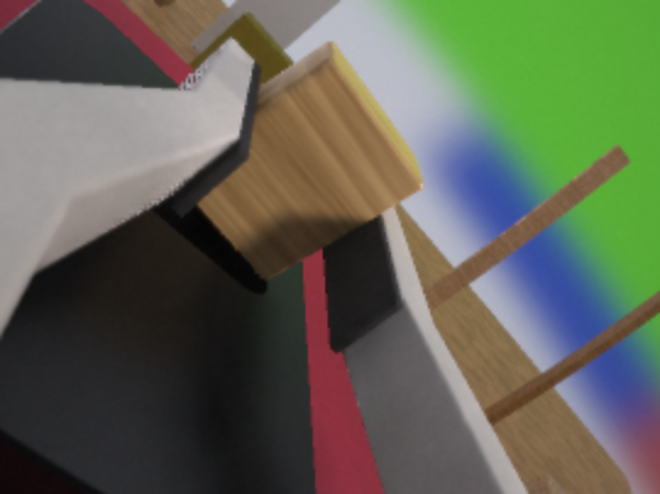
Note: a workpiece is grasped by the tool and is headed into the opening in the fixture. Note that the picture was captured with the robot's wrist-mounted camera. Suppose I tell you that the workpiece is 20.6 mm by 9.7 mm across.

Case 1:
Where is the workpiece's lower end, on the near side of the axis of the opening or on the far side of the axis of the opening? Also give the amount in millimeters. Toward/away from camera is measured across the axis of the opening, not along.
2 mm to the far side

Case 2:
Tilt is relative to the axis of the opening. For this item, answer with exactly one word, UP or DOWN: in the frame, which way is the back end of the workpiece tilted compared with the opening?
DOWN

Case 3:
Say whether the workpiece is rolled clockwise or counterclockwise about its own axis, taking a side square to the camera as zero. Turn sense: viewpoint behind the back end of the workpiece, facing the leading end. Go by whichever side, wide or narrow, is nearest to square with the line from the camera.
counterclockwise

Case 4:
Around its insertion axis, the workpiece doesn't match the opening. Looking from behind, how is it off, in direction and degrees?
Clockwise by 3°

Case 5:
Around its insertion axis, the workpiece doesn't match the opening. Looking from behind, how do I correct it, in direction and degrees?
Counter-clockwise by 3°
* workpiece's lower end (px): x=222, y=212
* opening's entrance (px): x=198, y=210
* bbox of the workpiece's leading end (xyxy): [168, 144, 268, 281]
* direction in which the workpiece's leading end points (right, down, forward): [-0.81, 0.52, 0.29]
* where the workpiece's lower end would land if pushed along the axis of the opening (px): x=215, y=218
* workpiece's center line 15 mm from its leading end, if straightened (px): x=305, y=143
